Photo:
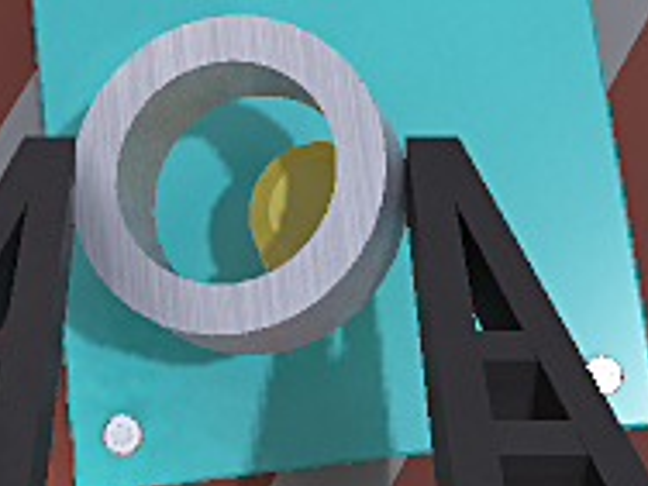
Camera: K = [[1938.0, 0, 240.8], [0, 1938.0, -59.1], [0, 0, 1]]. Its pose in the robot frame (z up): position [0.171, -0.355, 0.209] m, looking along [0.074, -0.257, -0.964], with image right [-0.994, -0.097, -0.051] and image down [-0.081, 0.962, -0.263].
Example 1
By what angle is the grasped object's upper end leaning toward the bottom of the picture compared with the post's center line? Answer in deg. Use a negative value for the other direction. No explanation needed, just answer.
-6
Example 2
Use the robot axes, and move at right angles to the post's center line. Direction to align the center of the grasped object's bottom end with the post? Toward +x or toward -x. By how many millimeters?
5.9 mm -x
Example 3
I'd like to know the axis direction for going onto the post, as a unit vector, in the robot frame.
[0.00, 0.00, -1.00]
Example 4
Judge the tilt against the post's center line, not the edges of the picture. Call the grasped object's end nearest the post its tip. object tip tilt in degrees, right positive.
12
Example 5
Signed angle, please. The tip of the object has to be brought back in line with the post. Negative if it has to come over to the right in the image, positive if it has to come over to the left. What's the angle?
12°
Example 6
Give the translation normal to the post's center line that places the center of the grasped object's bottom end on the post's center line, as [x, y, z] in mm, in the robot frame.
[-5.9, -0.2, 0.0]
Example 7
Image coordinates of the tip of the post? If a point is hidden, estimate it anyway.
[321, 211]
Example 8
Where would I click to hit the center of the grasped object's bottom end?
[257, 199]
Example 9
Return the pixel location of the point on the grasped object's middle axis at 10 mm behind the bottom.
[228, 173]
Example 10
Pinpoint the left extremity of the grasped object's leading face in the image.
[110, 208]
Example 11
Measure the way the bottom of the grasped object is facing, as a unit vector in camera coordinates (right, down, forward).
[0.26, 0.35, 0.90]
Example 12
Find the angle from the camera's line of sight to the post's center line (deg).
7
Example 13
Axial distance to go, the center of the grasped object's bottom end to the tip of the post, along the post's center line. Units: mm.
Hard to tell from nearly end-on: roughly 2 to 21 mm. A side view would help.
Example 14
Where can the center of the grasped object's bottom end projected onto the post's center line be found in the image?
[321, 203]
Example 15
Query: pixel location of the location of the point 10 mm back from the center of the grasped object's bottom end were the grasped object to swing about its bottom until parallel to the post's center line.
[252, 184]
